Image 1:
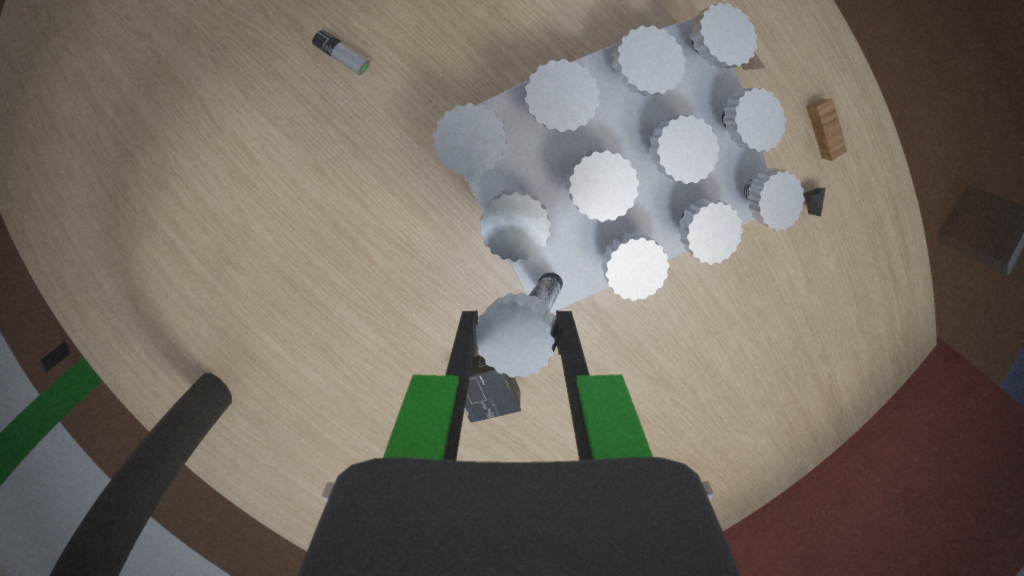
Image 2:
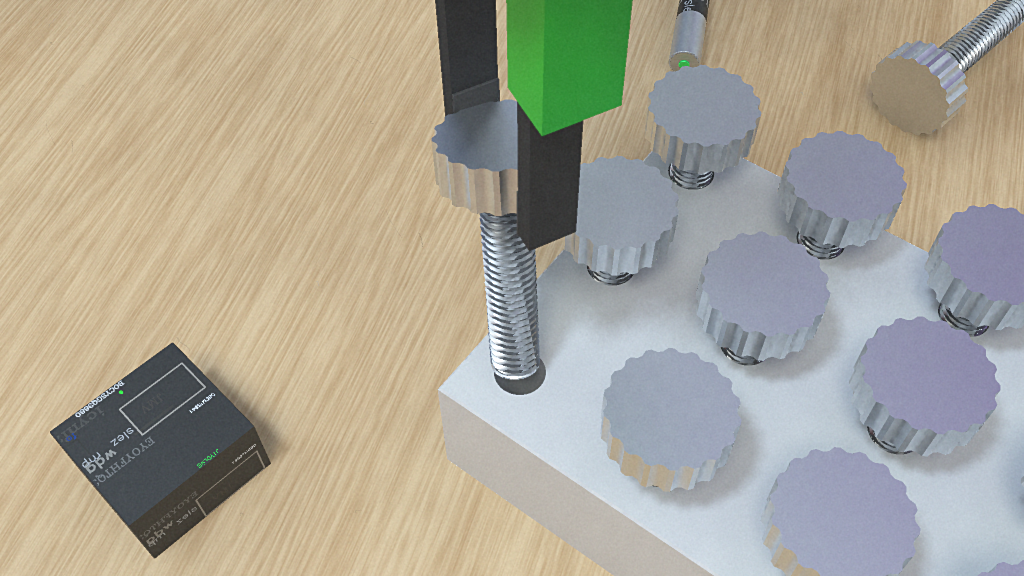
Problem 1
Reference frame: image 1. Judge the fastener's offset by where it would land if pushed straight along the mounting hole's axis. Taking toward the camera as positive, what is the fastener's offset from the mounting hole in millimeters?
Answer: -1 mm
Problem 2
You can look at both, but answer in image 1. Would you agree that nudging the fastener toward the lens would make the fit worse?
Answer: No
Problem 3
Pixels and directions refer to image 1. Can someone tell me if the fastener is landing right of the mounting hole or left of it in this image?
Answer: It's landing left of it.
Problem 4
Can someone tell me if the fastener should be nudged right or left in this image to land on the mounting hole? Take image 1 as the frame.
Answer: It should be nudged right.
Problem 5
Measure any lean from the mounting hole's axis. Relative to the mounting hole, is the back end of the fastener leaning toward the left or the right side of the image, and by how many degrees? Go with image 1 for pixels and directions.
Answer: Toward the left side, 14 degrees
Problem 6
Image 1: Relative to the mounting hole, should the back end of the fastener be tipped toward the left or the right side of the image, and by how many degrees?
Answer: Toward the right side, 14 degrees
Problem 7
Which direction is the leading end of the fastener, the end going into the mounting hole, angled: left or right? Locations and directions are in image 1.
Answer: right
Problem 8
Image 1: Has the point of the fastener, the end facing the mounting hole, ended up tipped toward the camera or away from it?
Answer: Away from it
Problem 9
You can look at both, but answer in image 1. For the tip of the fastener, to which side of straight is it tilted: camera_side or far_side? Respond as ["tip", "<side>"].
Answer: ["tip", "far_side"]
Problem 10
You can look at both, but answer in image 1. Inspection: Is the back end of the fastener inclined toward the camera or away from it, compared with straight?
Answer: The back end is inclined 9° toward the camera.
